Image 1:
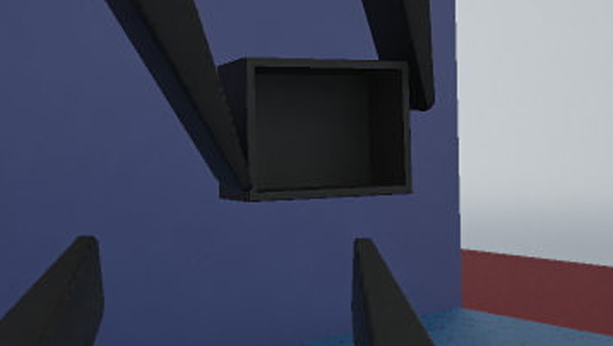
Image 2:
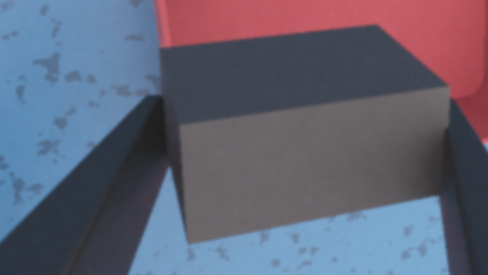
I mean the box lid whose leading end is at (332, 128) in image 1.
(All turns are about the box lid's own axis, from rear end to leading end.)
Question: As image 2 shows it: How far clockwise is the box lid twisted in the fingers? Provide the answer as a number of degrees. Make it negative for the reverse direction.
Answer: -20

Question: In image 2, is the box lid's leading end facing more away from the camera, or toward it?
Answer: away

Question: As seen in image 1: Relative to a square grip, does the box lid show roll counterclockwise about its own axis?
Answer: no

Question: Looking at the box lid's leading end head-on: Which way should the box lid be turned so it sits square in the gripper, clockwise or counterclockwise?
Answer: counterclockwise
